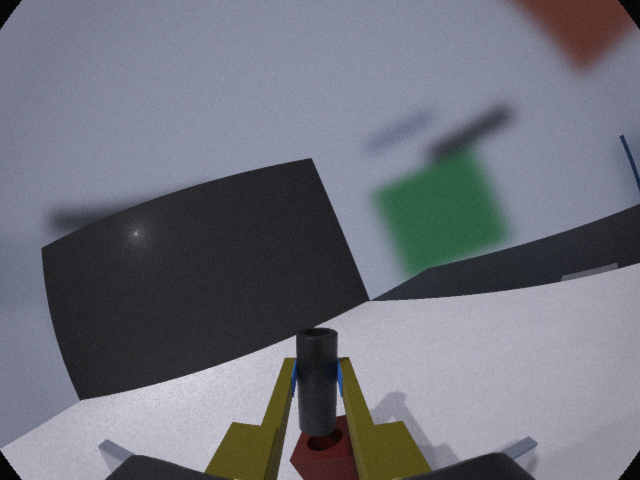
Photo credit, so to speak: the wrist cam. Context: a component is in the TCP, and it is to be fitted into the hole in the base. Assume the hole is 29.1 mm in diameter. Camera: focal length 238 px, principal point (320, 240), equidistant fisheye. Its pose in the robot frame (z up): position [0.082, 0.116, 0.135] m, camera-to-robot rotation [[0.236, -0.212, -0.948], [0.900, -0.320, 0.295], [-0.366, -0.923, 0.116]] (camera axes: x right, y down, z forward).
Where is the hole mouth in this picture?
(324, 438)

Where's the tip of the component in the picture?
(317, 425)

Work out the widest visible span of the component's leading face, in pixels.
37 px

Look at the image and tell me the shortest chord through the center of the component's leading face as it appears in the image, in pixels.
21 px

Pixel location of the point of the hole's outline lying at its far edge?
(319, 429)

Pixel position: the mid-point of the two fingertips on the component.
(317, 366)

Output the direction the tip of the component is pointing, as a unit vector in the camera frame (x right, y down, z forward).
[0.00, 0.99, -0.11]

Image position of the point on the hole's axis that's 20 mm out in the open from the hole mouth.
(314, 421)

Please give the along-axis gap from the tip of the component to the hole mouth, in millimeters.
19 mm

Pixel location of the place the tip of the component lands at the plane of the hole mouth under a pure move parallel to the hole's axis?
(326, 441)

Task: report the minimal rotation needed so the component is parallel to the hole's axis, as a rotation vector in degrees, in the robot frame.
[20, -6, 0]

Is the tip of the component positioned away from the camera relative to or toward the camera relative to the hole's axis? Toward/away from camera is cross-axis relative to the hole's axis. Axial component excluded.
Toward

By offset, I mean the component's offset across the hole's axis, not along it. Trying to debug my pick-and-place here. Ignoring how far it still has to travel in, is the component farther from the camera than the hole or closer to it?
Closer

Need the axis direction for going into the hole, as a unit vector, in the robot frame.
[0.00, 0.00, -1.00]

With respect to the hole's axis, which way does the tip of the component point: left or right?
Left

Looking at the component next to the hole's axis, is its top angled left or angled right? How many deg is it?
Right, 20 degrees

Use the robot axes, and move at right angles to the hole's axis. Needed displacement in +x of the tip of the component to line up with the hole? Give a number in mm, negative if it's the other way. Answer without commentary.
-6

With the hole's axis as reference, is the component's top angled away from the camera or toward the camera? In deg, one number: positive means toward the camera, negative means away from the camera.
7

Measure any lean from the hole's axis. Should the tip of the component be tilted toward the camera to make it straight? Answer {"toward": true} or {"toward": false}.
{"toward": true}
